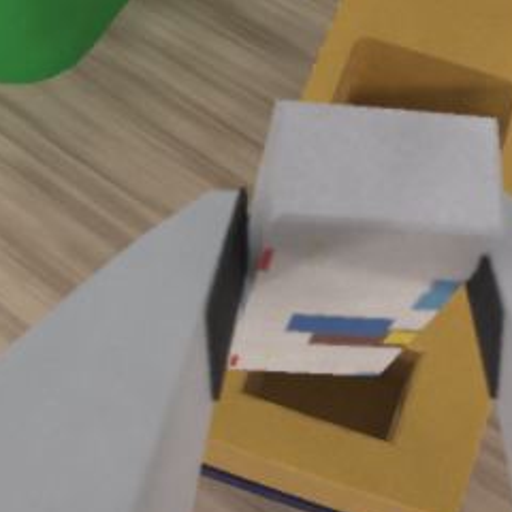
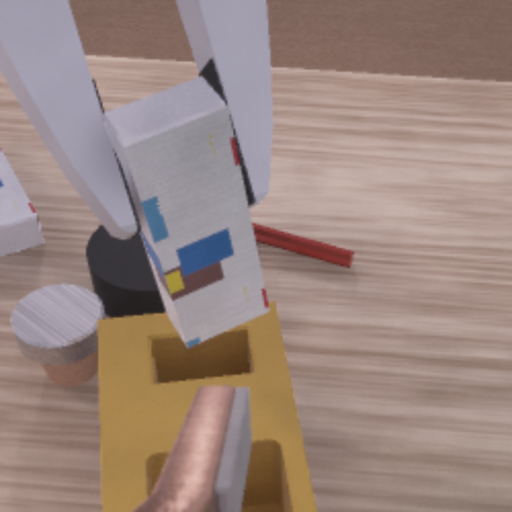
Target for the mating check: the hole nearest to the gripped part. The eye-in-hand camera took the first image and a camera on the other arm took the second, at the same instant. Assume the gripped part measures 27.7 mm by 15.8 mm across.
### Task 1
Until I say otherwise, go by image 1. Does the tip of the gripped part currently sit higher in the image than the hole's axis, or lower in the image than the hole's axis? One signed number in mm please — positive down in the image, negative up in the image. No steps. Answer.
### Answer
-3.3

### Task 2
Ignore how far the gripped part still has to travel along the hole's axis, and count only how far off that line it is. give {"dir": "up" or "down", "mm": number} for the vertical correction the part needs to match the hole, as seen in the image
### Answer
{"dir": "down", "mm": 3.3}

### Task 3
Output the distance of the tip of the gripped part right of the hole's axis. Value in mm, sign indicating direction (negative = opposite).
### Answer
-6.0

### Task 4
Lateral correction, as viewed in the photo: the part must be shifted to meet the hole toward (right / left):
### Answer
Right

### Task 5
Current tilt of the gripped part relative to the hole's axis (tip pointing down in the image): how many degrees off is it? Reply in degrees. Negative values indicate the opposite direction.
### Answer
-1

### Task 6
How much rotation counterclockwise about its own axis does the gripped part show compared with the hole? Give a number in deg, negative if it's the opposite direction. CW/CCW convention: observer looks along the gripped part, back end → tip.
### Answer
18

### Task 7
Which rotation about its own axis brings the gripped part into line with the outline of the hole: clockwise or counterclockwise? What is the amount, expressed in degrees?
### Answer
18° clockwise
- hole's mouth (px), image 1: [332, 371]
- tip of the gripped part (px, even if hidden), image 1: [303, 332]
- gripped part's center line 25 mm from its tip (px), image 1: [325, 291]
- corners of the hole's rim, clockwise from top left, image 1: [274, 302], [421, 351], [391, 442], [240, 391]
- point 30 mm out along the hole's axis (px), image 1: [340, 329]
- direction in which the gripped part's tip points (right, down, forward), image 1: [-0.13, 0.43, 0.89]
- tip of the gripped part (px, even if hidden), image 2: [219, 315]
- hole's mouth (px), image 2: [201, 353]
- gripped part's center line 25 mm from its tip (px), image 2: [202, 255]
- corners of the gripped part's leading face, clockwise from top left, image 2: [171, 318], [247, 285], [266, 312], [189, 347]
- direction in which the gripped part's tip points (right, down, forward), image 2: [0.09, 0.60, 0.80]
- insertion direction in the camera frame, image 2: [-0.02, 0.64, 0.77]
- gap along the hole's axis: 17.2 mm
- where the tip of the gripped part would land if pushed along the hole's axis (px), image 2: [222, 354]
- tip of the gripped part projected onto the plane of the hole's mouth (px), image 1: [302, 356]
